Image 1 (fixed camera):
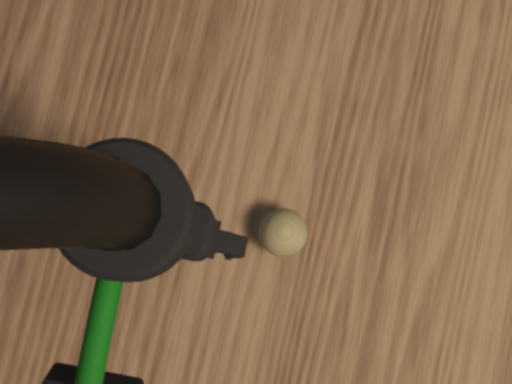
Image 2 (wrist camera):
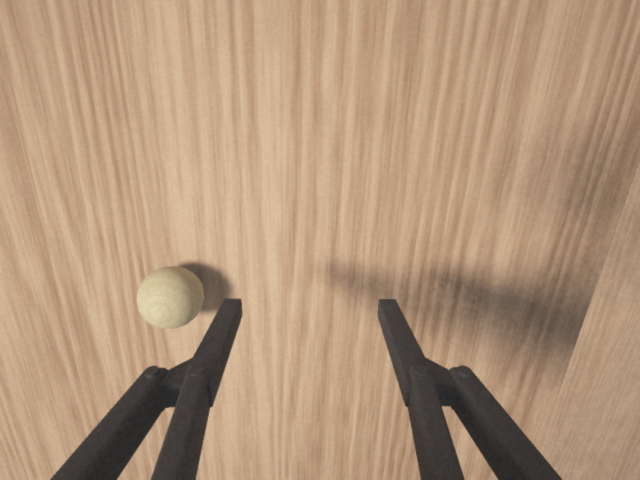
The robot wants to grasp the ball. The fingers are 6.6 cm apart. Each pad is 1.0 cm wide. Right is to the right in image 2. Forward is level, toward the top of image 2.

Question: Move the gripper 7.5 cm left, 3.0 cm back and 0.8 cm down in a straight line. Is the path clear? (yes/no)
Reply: yes
